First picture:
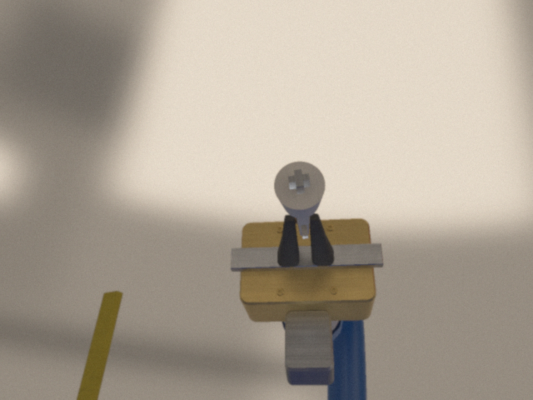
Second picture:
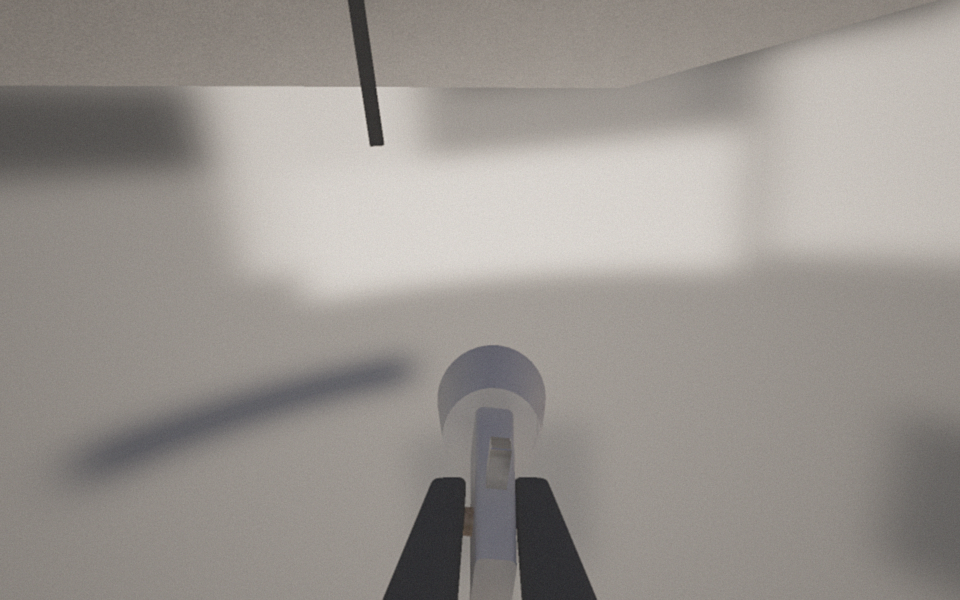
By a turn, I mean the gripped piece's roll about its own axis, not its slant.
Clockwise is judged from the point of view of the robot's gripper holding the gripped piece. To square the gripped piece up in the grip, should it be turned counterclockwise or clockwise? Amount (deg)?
6.2° counterclockwise
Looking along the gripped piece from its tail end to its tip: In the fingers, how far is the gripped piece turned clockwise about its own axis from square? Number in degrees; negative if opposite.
6.2
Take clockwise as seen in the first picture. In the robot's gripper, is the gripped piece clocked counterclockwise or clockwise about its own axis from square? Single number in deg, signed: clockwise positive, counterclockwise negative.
-6.2
